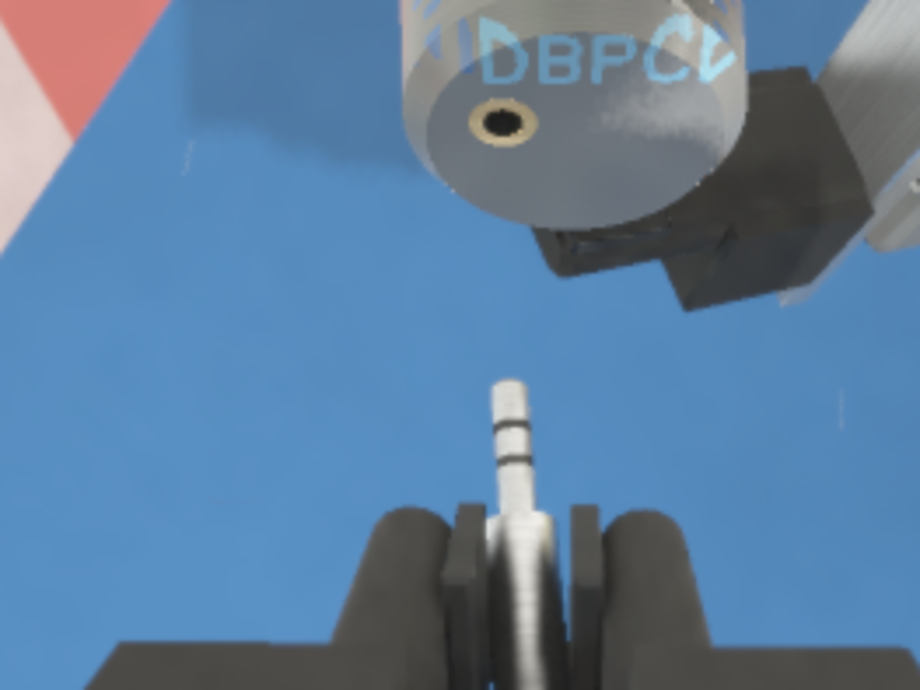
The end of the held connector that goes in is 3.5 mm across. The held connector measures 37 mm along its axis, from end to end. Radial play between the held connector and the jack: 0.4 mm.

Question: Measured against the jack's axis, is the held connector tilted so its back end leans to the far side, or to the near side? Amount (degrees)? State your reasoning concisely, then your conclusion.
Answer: If it were straight, the held connector would be seen about 67° from end-on
It's seen about 63° from end-on
Its back end leans 67 - 63 = 4° to the near side, so its leading end points to the far side
So: Near side, 4 degrees

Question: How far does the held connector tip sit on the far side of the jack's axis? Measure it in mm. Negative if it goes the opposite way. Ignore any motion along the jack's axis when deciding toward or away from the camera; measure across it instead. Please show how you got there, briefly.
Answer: Leading end at [508, 384], jack at [503, 123]
Gap along the axis ≈ 29.7 mm
Pushed straight in, it lands at [502, 95]
Its miss has a component of 27.6 px to the near side
Scale that way ≈ 6.86 px/mm
Offset = 27.6 / 6.86 = 4.0 mm
So: -4.0

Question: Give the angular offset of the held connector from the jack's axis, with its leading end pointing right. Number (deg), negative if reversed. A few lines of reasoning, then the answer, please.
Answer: Leading end at [508, 384]
20 mm back along its center line: [524, 587]
If it were straight, that would be at [513, 592]
The difference has a component of 11.0 px right
At about 10.87 px/mm, that's 11.0 / 10.87 = 1.0 mm
Its back end leans asin(1.0 / 20) = 3° that way, so its leading end points left
So: -3

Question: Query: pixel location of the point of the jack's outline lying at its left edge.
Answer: [482, 122]

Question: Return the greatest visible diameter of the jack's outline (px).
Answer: 41 px

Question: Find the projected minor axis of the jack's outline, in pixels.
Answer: 28 px

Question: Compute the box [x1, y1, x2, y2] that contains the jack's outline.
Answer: [482, 108, 523, 136]

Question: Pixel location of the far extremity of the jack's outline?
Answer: [503, 136]
